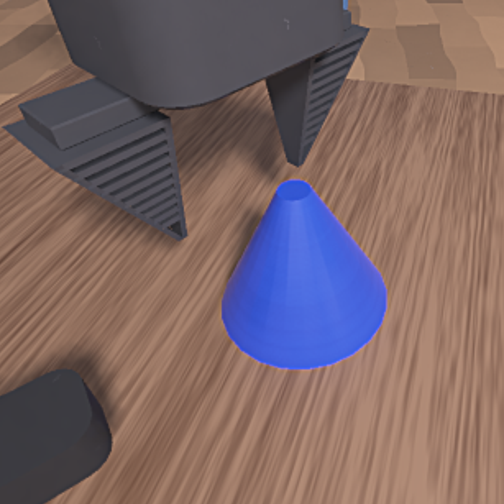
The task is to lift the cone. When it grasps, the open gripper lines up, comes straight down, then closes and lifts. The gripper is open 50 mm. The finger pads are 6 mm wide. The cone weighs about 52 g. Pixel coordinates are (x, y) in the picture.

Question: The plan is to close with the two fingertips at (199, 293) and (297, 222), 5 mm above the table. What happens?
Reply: It slips out as the fingers close.
